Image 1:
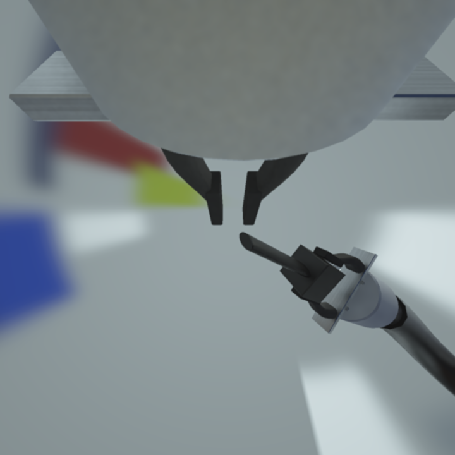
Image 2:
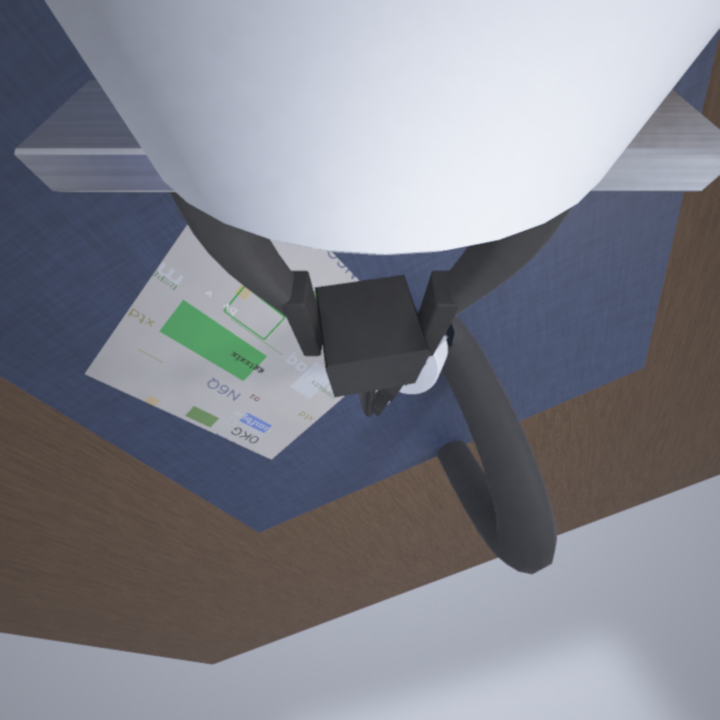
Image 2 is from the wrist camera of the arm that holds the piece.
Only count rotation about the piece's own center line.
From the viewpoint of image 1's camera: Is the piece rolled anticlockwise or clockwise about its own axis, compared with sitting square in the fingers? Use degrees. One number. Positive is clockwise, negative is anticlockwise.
11

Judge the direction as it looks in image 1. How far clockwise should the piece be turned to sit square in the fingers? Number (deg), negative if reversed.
-11

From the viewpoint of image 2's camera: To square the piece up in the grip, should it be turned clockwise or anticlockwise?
Clockwise
